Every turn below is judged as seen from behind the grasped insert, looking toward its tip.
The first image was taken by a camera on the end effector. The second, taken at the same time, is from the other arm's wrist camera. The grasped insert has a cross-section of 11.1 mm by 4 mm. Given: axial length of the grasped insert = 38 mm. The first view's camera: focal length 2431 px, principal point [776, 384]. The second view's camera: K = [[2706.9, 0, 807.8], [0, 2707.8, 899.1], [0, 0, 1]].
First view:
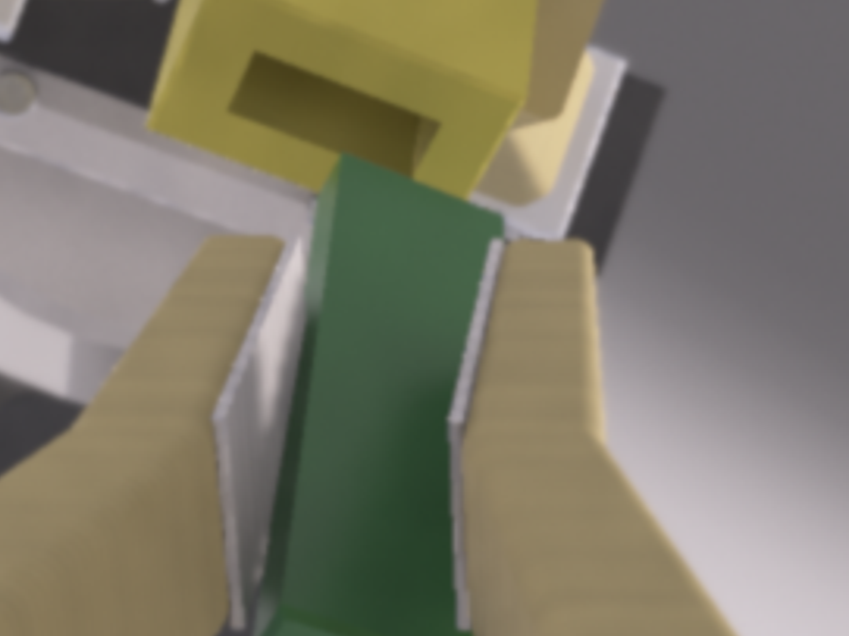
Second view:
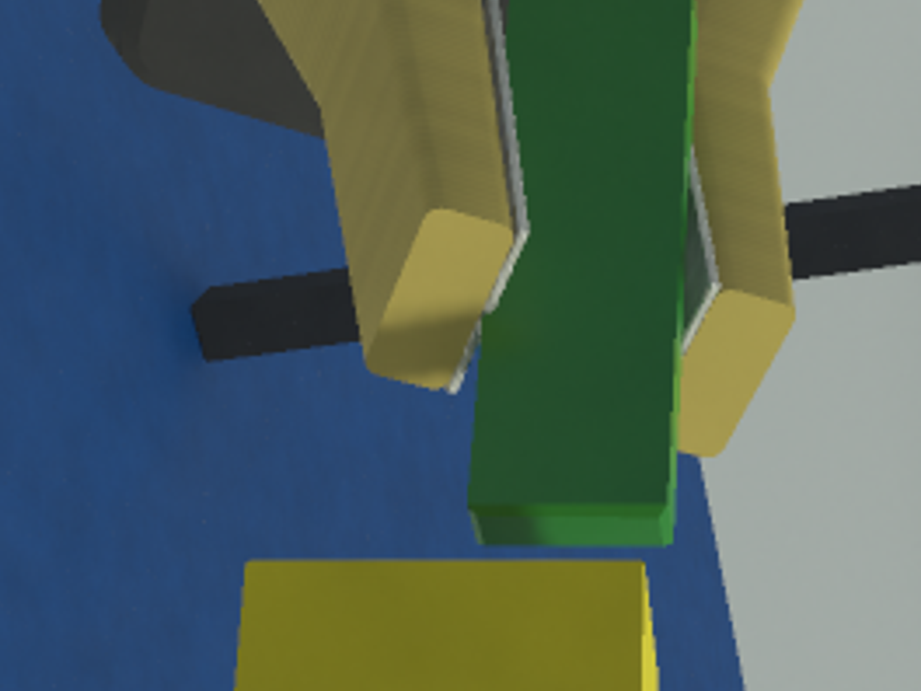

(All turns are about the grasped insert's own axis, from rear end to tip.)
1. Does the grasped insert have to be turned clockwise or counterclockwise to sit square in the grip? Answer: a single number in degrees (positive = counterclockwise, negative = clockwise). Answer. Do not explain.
28
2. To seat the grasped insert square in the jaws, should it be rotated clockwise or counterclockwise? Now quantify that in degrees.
28 degrees counterclockwise
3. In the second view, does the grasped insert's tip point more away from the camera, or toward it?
toward
